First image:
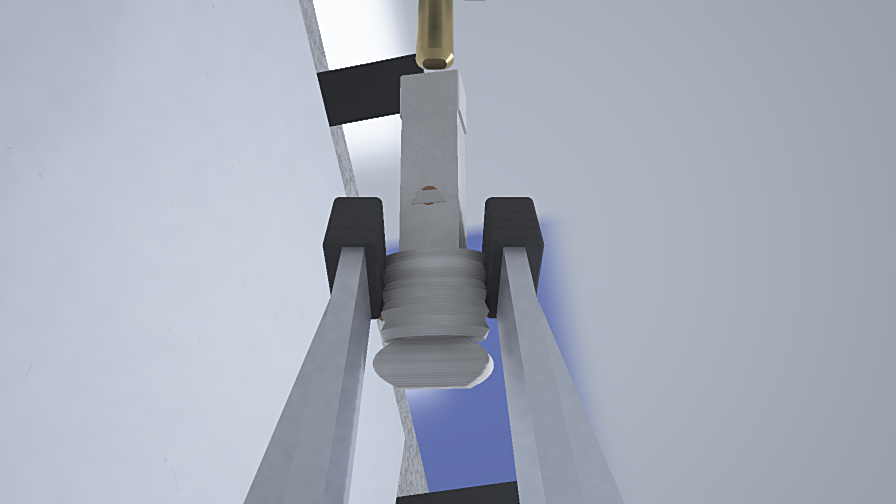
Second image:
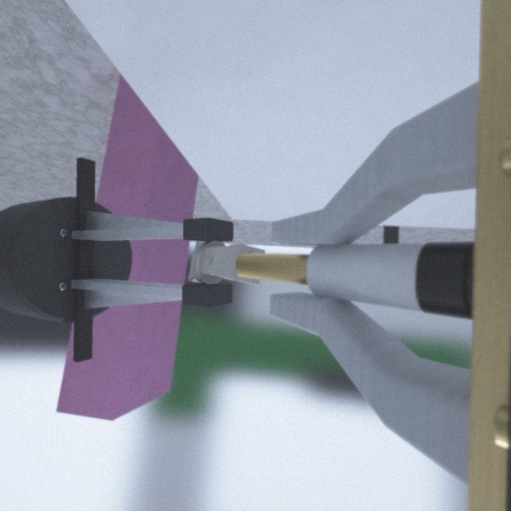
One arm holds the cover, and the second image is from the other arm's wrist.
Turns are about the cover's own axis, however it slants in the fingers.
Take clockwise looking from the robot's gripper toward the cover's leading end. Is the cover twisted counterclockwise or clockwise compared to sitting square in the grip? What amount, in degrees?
Counterclockwise, 11°
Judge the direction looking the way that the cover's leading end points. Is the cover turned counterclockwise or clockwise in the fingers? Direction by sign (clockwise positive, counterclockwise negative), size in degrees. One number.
-11
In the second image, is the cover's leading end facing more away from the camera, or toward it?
Toward
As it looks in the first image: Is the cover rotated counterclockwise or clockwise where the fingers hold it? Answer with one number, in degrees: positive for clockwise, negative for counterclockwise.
-11
